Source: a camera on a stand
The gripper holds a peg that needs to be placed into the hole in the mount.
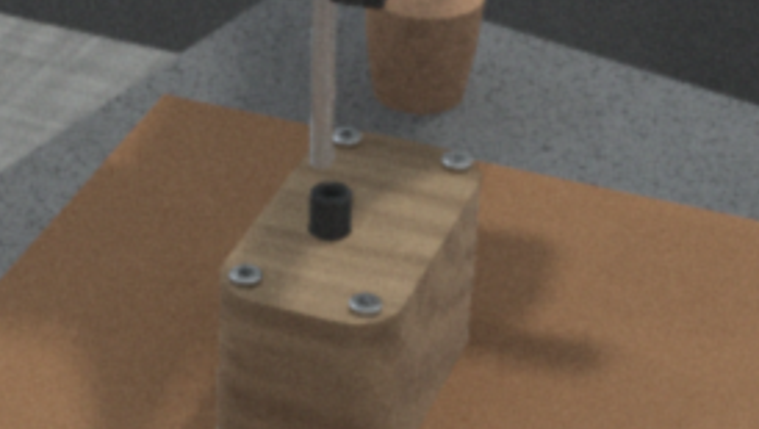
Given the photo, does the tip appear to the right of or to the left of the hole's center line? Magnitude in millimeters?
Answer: 2.0 mm left
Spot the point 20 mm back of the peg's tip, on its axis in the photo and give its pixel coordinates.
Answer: (323, 67)
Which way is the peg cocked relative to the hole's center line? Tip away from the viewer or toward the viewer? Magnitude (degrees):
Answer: 6° away
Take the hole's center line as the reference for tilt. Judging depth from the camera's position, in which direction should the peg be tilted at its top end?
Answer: Away from the camera's position
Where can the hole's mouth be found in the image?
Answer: (331, 190)
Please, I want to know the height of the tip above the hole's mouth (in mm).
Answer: 6.8
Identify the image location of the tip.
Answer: (321, 161)
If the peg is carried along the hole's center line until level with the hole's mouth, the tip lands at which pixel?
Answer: (319, 194)
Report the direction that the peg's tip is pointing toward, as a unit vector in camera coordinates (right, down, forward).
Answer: [0.04, 0.82, 0.58]
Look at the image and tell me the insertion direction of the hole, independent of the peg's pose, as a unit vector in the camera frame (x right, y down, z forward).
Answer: [0.00, 0.87, 0.50]
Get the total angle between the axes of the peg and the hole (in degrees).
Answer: 6
